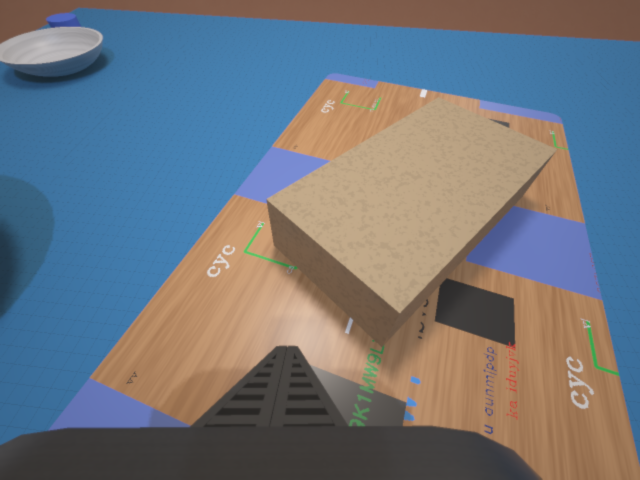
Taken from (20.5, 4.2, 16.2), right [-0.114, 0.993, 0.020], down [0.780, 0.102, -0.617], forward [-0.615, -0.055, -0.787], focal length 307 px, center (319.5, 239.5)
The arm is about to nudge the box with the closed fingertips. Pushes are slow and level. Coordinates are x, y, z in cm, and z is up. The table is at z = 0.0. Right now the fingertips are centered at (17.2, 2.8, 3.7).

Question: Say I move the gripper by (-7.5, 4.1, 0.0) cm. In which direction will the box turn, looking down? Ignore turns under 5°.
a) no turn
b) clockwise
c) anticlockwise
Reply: a

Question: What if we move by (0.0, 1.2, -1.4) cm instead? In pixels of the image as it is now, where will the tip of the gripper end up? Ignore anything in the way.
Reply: (316, 380)

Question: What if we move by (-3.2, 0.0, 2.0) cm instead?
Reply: (299, 270)

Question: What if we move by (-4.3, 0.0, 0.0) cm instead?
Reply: (303, 274)

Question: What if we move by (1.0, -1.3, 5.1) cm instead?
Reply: (215, 341)

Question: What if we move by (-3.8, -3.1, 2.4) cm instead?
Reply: (226, 244)
